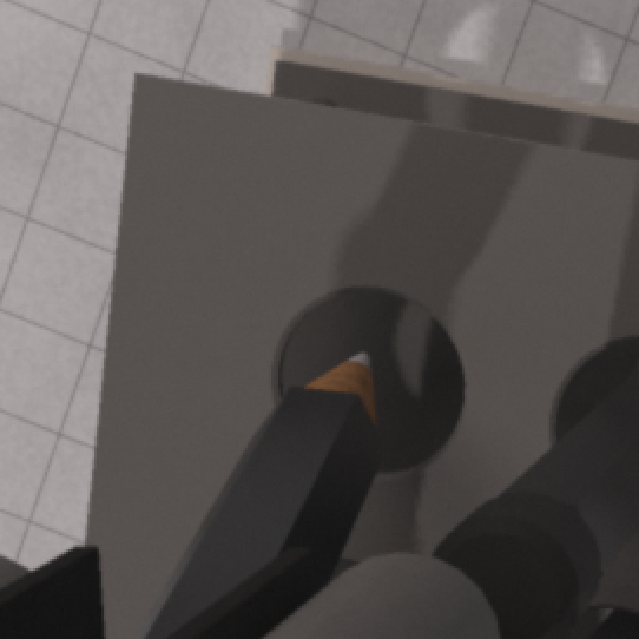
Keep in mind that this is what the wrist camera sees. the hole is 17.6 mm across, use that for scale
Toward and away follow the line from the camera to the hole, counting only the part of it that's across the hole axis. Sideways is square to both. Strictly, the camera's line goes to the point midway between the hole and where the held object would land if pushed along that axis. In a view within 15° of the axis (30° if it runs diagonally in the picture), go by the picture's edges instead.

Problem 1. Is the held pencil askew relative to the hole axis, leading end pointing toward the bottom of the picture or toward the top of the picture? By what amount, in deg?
up, 12°
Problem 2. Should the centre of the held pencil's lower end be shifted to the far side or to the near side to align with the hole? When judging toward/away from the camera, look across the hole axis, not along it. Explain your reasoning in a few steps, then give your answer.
Leading end at x=363, y=358, hole at x=370, y=384
Gap along the axis ≈ 1.9 mm
Pushed straight in, it lands at x=369, y=355
Its miss has a component of 15.1 px to the near side
Scale that way ≈ 10.39 px/mm
Offset = 15.1 / 10.39 = 1.5 mm
Final answer: far side
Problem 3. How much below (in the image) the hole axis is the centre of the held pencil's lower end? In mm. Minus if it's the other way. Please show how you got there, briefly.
Leading end at x=363, y=358, hole at x=370, y=384
Gap along the axis ≈ 1.9 mm
Pushed straight in, it lands at x=369, y=355
Its miss has a component of 25.9 px toward the top of the picture
Scale that way ≈ 10.82 px/mm
Offset = 25.9 / 10.82 = 2.4 mm
Final answer: -2.4
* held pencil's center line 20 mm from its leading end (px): x=322, y=438
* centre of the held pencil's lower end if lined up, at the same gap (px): x=363, y=388
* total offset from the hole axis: 2.8 mm
